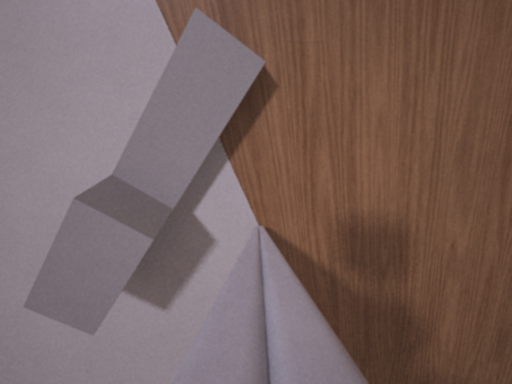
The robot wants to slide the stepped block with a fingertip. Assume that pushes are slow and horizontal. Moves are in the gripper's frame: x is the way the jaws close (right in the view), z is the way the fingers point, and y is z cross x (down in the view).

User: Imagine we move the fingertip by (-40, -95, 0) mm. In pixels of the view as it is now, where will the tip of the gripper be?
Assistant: (182, 69)

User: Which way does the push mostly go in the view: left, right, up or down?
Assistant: up

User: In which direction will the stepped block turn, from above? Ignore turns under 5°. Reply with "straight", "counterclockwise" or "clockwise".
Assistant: counterclockwise
